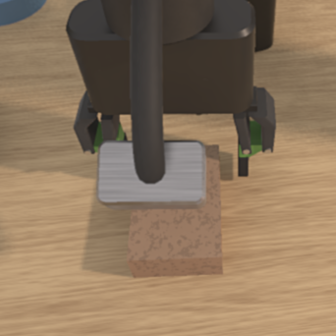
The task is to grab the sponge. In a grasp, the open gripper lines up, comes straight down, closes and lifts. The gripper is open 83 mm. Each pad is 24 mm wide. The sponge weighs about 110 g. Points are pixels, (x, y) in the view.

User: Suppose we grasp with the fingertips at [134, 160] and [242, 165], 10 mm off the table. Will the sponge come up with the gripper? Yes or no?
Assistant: Yes
